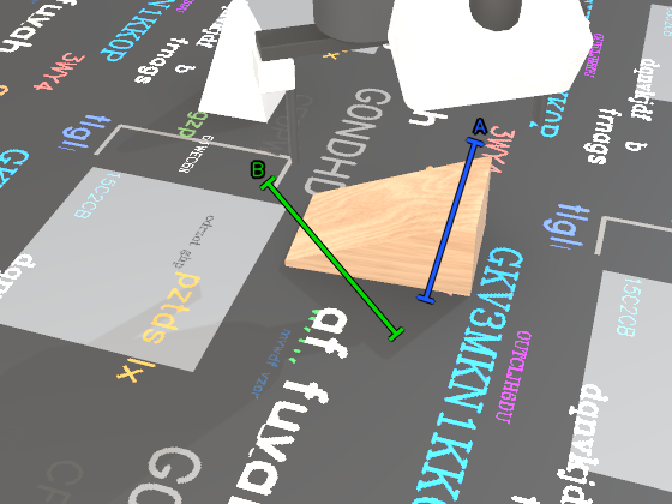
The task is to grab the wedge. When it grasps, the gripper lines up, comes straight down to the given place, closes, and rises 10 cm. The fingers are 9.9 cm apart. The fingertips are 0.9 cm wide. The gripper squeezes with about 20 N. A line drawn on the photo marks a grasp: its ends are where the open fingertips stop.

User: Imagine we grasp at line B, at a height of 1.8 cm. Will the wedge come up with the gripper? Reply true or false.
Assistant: false
